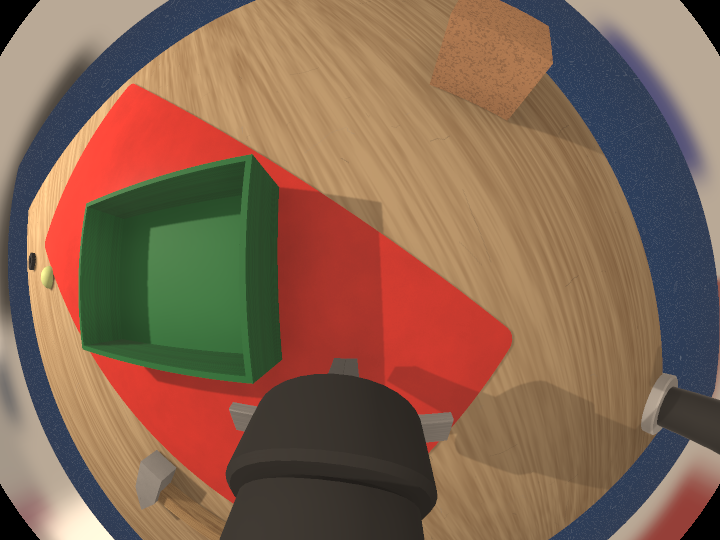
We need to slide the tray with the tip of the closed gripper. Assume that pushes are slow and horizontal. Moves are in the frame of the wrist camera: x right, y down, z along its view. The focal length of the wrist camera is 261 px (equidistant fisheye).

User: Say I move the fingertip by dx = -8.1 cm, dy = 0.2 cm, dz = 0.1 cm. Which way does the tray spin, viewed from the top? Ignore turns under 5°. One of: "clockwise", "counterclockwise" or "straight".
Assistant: clockwise

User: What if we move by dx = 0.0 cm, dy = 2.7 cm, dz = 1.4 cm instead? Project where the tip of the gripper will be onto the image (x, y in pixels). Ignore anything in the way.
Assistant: (347, 394)

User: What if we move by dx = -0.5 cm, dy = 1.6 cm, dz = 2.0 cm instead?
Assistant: (340, 376)

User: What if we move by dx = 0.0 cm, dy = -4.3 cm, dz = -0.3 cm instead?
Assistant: (344, 295)

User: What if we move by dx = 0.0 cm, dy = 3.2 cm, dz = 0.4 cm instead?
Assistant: (346, 408)

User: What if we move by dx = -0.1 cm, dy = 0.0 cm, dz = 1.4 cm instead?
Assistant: (344, 358)
